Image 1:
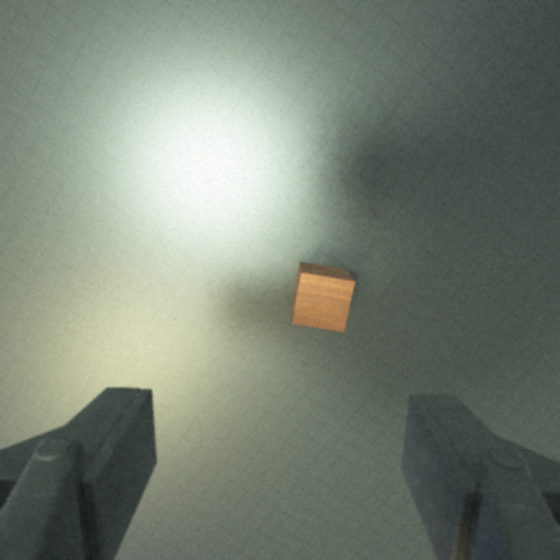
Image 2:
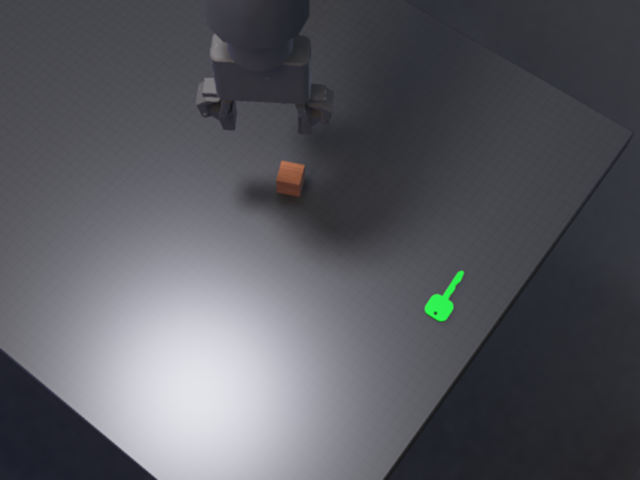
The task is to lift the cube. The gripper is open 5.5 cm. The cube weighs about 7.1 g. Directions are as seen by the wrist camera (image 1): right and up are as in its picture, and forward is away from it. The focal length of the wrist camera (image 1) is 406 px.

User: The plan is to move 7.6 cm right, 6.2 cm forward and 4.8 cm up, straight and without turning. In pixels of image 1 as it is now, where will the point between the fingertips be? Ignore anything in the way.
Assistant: (483, 239)

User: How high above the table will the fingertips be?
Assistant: 3.6 cm

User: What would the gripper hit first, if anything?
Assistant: Nothing

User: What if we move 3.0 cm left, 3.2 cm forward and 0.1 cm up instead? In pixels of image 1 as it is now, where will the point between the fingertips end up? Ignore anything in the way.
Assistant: (179, 387)

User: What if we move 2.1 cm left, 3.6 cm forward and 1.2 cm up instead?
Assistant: (210, 347)
